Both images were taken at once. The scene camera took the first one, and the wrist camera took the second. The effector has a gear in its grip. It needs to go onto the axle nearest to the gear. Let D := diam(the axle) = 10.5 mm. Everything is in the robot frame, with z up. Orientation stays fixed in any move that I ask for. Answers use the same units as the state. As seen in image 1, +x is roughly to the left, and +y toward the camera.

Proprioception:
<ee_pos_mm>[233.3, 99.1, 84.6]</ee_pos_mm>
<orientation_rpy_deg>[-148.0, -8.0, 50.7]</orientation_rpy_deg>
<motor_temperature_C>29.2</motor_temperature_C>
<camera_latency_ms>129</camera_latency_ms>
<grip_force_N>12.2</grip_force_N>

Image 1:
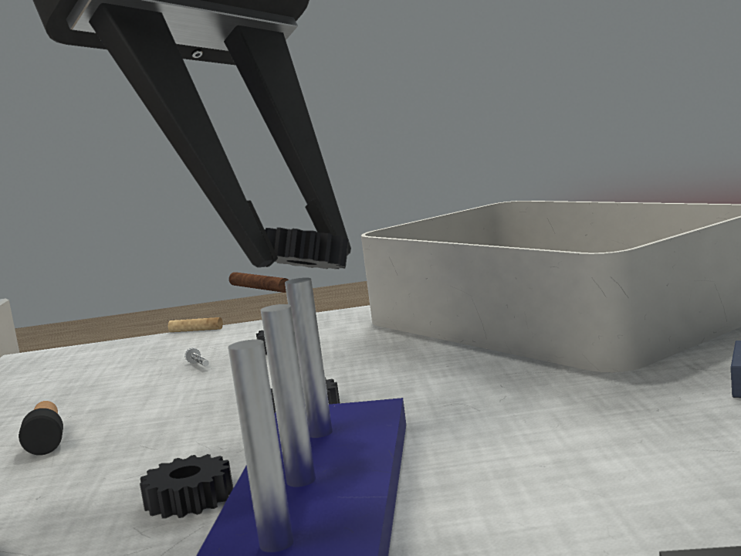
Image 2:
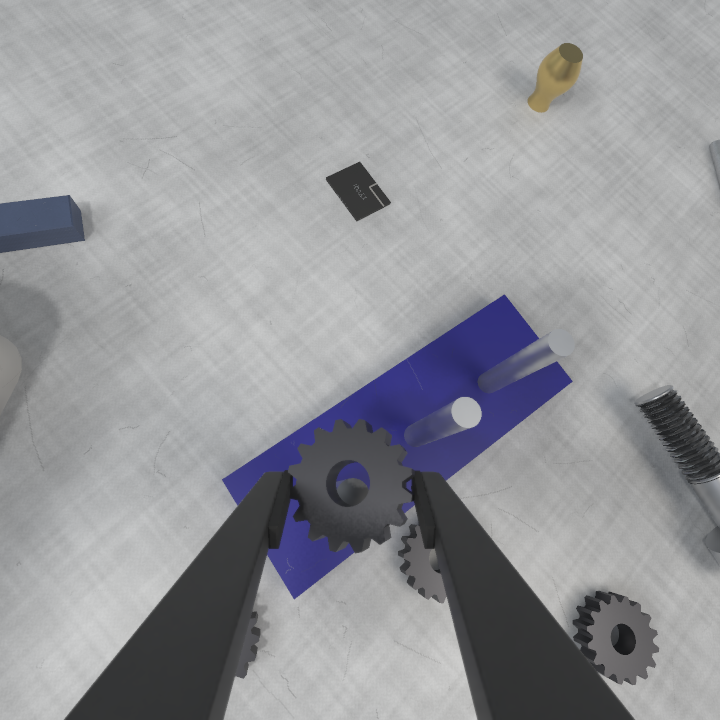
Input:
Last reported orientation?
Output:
[-148.0, -8.0, 50.7]
